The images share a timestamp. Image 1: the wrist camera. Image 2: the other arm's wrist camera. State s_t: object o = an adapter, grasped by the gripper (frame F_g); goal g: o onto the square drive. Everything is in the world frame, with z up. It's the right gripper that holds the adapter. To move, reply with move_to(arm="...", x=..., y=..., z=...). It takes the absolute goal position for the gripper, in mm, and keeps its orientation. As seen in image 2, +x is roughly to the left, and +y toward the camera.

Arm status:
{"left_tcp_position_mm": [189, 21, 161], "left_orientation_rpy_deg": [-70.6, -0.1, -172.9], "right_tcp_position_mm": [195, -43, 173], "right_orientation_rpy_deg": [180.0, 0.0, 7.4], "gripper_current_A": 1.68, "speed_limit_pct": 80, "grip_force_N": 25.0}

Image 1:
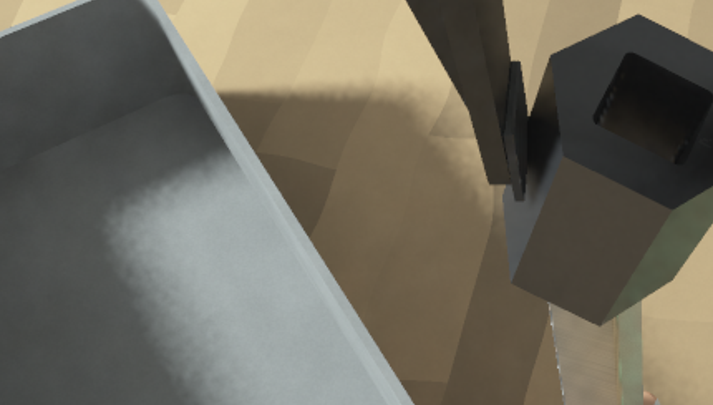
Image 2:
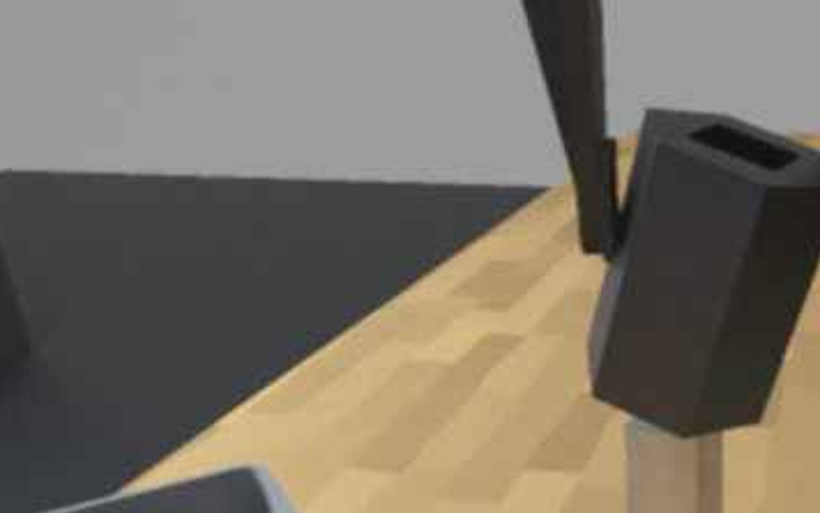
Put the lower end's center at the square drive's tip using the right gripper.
move_to(arm="right", x=195, y=-45, z=167)

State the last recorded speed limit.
80%
